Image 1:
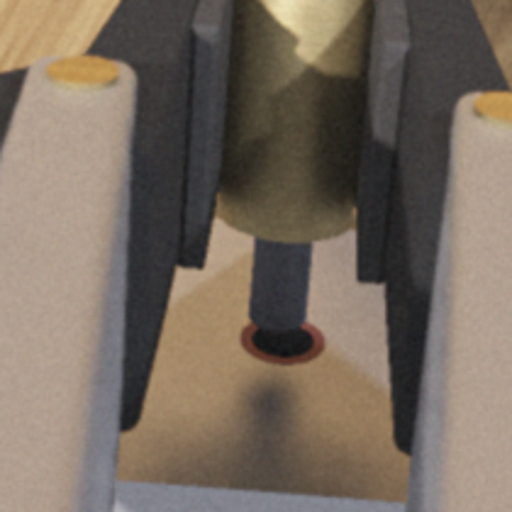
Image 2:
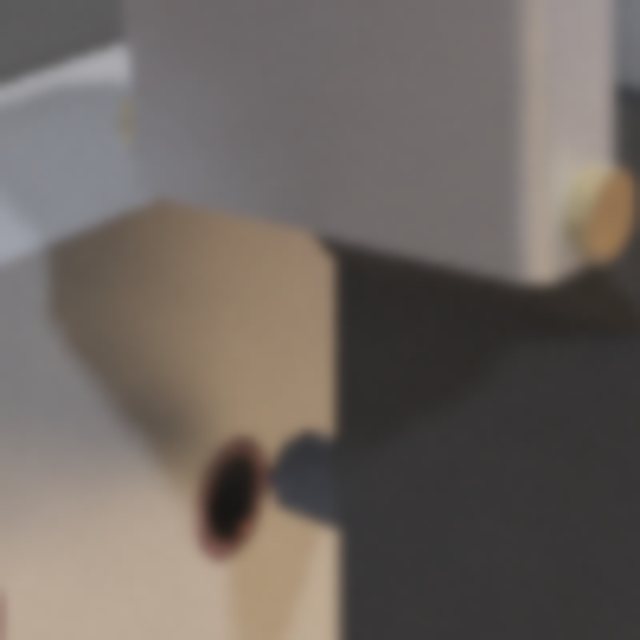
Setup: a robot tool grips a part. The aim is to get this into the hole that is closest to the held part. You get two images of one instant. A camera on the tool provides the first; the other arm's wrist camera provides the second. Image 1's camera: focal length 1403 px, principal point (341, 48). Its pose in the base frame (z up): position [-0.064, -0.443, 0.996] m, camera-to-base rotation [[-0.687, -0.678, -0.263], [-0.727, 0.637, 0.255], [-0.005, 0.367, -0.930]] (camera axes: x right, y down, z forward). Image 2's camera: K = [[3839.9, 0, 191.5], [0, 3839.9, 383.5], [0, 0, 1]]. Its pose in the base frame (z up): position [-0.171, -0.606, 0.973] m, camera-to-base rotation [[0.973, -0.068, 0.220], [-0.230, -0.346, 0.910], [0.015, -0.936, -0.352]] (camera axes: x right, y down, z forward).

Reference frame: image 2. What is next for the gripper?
Swing the part's rear end 6° up in the image and 3° closer to the camera, pivoting on its leading end. Shift the part 3.0 mm down in the image and 0.6 mm farther from the camera. Then slide it straight in.
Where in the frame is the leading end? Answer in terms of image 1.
(276, 324)
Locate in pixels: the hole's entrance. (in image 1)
(282, 340)
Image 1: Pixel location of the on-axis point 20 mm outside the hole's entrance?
(299, 153)
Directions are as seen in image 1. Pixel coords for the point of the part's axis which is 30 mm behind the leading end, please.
(303, 14)
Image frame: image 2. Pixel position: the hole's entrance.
(231, 498)
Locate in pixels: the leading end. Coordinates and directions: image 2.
(285, 465)
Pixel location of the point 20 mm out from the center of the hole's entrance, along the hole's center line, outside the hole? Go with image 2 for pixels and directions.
(501, 574)
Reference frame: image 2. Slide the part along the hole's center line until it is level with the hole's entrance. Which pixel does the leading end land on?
(239, 452)
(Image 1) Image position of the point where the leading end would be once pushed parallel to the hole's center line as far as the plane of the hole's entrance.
(273, 357)
